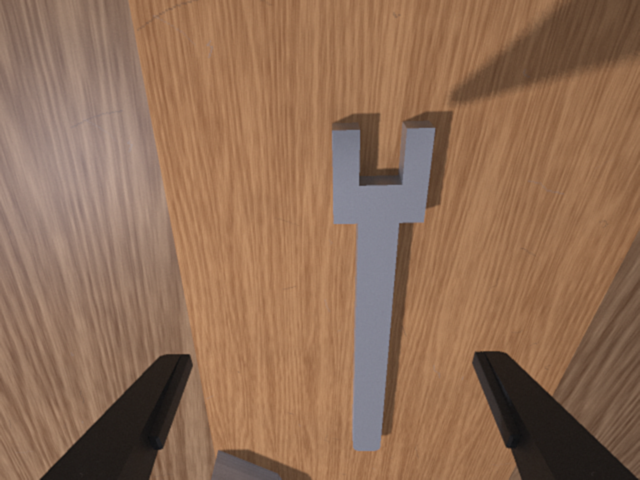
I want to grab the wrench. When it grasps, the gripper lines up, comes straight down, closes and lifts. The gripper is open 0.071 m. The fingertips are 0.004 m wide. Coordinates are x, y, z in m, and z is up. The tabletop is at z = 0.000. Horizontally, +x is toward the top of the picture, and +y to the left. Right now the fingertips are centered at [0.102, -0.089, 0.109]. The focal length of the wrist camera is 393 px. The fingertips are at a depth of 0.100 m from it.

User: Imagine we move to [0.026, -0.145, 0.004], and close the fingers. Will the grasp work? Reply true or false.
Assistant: false
